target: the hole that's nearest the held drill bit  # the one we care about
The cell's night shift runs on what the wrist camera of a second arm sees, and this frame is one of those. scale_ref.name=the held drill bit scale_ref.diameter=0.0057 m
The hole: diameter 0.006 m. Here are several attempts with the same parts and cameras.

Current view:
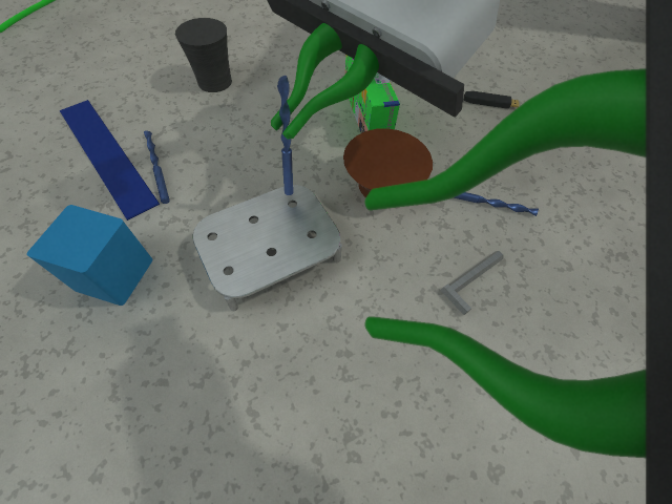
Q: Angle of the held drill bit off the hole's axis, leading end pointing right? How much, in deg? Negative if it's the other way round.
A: -2.6

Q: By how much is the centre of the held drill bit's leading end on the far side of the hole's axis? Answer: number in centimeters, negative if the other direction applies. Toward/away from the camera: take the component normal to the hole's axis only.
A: 0.57

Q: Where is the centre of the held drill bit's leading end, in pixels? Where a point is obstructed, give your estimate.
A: (288, 192)

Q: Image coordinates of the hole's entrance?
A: (292, 203)

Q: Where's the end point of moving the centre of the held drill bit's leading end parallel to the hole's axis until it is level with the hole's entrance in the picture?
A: (289, 197)

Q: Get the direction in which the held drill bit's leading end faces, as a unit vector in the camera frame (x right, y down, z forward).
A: [-0.06, 0.57, 0.82]

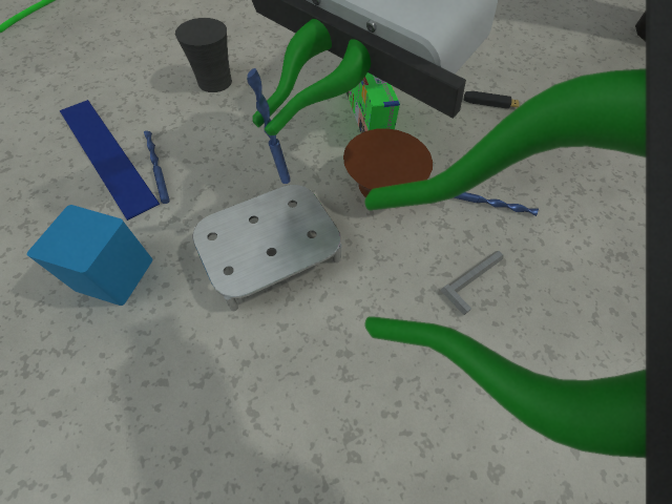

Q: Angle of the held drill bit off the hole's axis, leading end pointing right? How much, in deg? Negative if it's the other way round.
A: 6.6

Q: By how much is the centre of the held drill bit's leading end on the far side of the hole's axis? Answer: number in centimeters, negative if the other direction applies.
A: 0.19

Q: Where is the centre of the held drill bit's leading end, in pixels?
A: (285, 180)

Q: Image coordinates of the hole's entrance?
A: (292, 203)

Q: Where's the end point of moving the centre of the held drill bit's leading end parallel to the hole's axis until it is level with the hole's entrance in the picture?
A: (288, 201)

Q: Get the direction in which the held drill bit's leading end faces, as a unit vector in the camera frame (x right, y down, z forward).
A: [0.07, 0.39, 0.92]

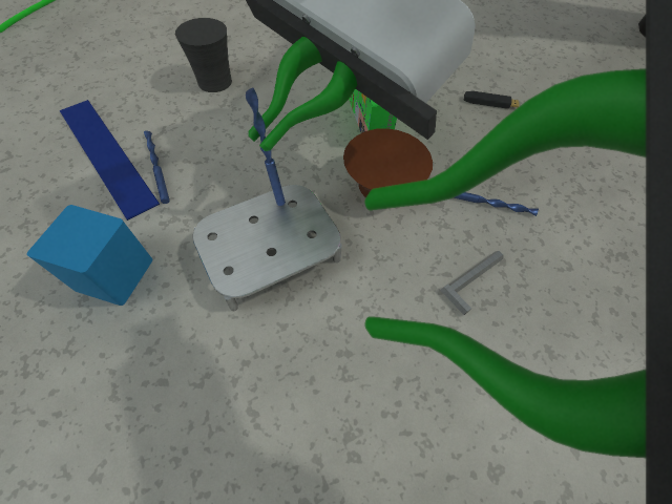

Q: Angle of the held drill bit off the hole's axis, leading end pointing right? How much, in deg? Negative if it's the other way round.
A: 5.4

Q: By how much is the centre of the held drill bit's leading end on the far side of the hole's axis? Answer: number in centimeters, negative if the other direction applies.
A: 0.12

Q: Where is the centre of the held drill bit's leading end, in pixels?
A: (281, 203)

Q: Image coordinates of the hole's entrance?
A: (292, 203)

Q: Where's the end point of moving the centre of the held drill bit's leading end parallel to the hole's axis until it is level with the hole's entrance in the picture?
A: (281, 203)

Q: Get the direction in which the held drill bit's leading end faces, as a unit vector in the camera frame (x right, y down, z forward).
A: [0.09, 0.59, 0.80]

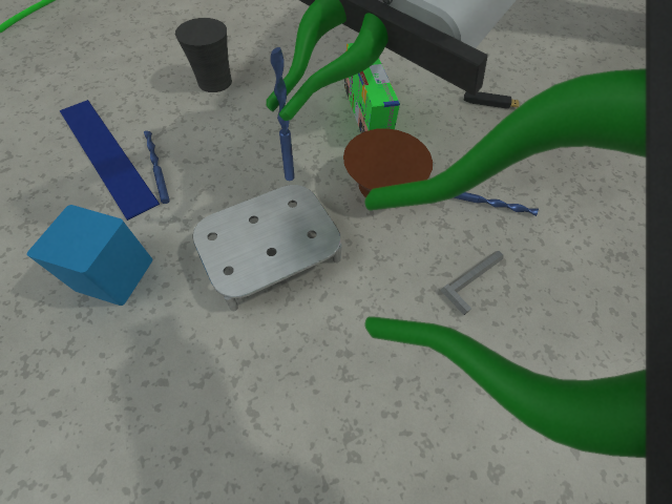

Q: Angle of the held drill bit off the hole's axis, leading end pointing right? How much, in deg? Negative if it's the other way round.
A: 0.0

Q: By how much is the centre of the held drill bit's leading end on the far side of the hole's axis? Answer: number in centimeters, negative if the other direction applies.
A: 0.00

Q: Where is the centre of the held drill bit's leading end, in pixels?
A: (289, 177)

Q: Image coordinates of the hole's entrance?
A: (292, 203)

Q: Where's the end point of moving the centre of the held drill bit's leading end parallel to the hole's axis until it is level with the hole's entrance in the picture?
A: (292, 203)

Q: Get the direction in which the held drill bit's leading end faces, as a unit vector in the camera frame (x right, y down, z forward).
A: [-0.03, 0.50, 0.86]

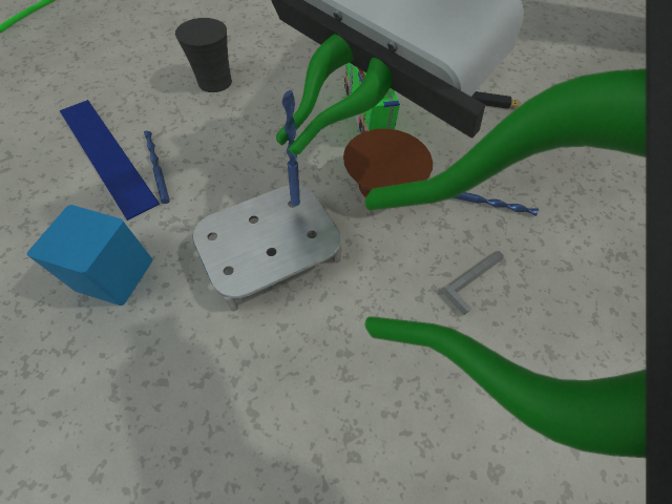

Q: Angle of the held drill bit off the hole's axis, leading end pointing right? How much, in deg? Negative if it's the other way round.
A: -1.0

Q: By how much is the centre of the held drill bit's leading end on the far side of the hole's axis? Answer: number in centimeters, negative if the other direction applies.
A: -0.64

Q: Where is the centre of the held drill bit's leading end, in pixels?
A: (295, 203)

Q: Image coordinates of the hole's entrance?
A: (292, 203)

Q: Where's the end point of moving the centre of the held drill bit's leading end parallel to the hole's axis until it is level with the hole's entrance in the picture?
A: (296, 211)

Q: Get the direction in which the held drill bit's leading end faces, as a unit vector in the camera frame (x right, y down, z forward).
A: [-0.04, 0.50, 0.86]
